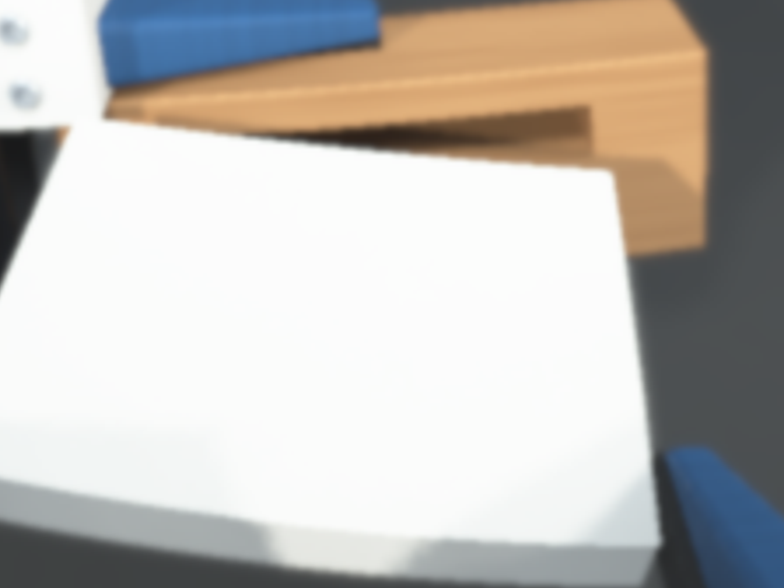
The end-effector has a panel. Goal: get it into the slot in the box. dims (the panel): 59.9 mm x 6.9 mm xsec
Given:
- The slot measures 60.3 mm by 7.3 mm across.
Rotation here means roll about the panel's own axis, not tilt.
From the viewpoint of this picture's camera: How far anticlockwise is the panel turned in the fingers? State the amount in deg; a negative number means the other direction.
-3
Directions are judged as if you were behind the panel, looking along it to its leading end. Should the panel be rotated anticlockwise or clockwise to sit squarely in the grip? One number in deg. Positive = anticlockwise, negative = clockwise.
3
